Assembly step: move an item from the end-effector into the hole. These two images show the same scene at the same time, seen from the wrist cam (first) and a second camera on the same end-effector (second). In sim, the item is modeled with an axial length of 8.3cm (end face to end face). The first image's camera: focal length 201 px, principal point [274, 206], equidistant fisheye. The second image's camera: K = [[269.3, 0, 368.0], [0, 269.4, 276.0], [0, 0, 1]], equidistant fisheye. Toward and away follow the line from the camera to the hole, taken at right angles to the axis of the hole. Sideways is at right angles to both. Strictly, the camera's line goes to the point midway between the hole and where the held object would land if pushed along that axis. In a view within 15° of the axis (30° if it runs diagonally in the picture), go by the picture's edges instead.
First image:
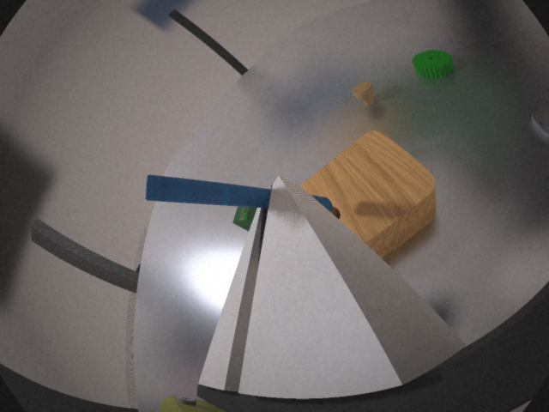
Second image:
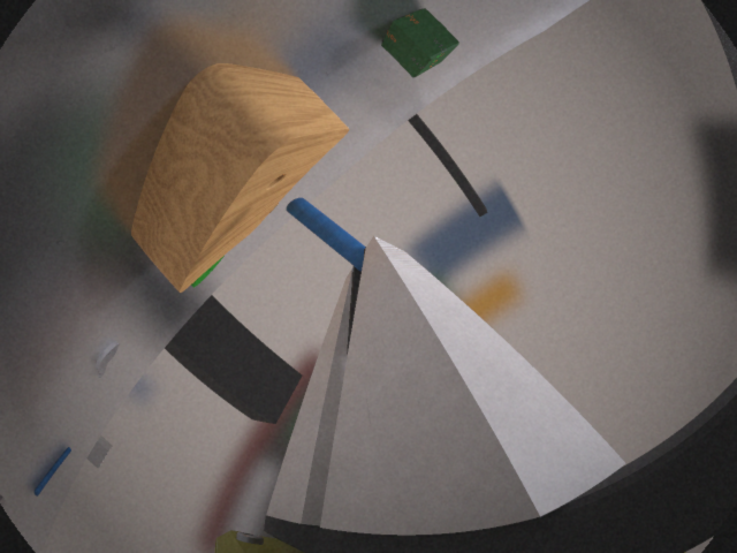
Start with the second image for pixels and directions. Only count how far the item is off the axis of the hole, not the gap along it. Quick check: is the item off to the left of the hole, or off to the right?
It's off to the left.

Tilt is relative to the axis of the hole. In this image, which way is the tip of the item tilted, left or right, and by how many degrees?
Left, 8 degrees

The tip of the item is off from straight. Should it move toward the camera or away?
toward

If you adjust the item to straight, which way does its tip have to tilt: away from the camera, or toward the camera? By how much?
Toward the camera, 23 degrees
